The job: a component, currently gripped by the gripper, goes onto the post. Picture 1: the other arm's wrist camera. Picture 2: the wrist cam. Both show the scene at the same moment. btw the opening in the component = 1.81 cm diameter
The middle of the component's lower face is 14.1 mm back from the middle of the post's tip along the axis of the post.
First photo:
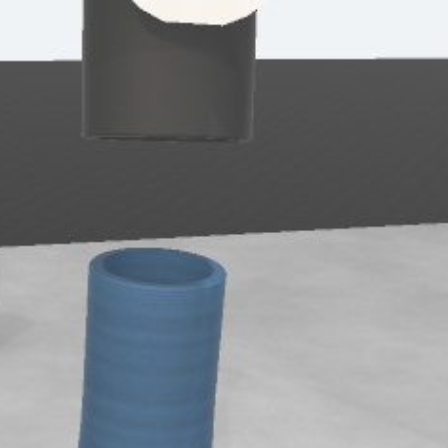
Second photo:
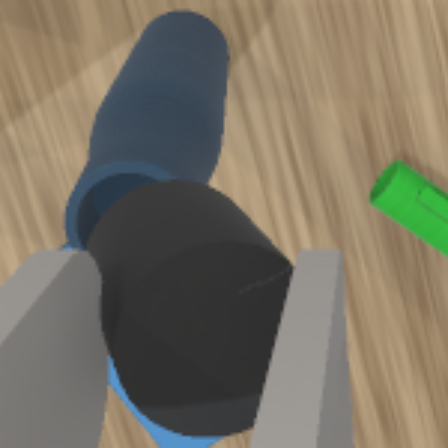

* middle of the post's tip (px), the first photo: (157, 266)
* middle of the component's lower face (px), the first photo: (166, 139)
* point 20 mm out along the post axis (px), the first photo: (169, 99)
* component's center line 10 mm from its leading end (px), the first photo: (168, 53)
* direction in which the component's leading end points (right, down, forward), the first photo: [-0.02, 0.97, 0.25]
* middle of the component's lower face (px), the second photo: (172, 263)
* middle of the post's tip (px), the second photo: (130, 224)
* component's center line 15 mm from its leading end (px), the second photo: (197, 304)
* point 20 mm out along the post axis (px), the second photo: (114, 276)
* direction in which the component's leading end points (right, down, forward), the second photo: [-0.36, -0.25, 0.90]
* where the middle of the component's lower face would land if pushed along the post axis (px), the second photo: (178, 228)
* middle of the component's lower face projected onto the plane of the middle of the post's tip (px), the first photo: (159, 252)

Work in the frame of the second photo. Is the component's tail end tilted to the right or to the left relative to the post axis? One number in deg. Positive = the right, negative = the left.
13

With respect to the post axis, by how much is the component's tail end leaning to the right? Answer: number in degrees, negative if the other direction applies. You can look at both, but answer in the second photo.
13

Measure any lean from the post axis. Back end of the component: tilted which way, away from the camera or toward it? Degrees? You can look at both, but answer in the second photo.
Toward the camera, 5°

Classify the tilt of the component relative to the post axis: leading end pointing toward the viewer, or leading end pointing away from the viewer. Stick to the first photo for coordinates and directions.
toward

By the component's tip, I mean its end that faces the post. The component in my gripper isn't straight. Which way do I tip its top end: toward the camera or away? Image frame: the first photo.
Toward the camera.

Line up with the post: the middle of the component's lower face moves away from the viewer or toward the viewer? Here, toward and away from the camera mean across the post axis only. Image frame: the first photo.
toward

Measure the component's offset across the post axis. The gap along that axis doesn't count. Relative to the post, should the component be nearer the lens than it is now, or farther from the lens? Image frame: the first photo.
Nearer
